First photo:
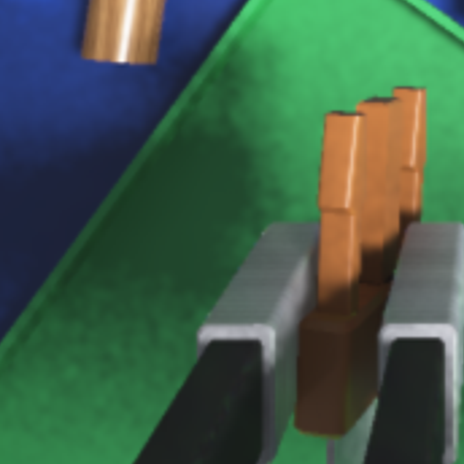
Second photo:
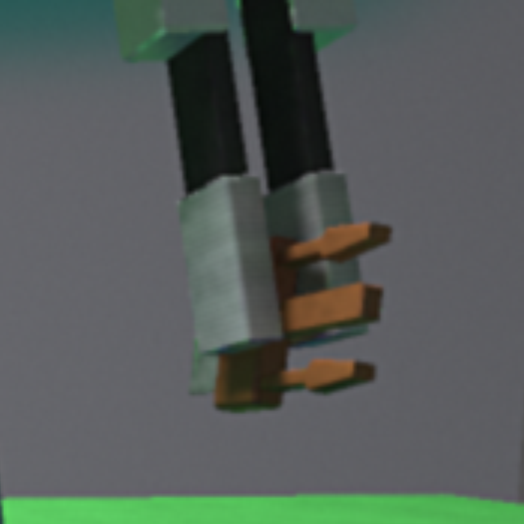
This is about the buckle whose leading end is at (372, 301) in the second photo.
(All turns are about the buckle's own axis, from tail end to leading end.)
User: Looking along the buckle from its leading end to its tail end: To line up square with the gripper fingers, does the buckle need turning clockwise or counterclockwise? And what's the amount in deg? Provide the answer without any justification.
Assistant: 13° counterclockwise

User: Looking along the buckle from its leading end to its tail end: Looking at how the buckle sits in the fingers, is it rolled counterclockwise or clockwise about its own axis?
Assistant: clockwise
